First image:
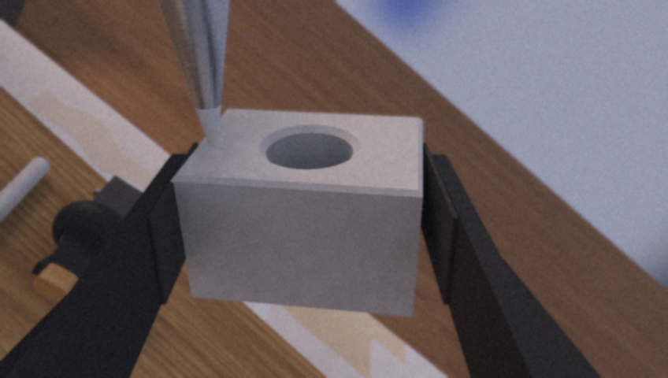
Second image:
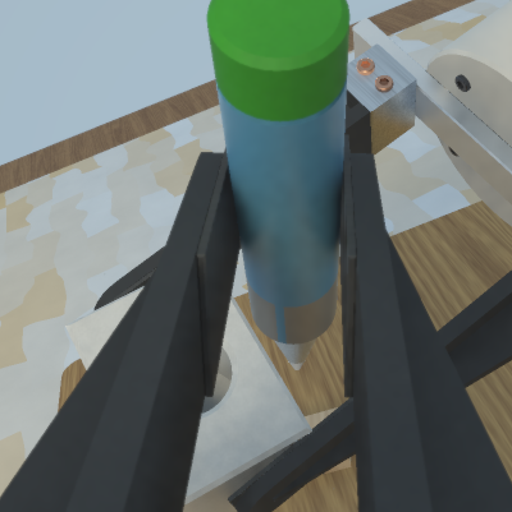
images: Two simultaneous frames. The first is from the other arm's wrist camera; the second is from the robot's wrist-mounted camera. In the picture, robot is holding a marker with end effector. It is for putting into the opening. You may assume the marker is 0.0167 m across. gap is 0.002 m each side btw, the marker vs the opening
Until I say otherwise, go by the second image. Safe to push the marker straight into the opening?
Not yet. Shift the marker 24.9 mm to the left and 8.3 mm away from the viewer. Then slide it straight in.
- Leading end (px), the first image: [213, 144]
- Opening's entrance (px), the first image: [309, 145]
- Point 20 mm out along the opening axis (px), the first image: [306, 62]
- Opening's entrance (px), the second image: [187, 372]
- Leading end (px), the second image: [297, 366]
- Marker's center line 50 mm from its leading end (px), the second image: [291, 267]
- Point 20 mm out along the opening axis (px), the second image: [176, 339]
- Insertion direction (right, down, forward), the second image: [-0.01, 0.51, 0.86]
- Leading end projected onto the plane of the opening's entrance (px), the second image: [297, 381]
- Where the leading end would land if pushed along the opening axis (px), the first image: [218, 186]
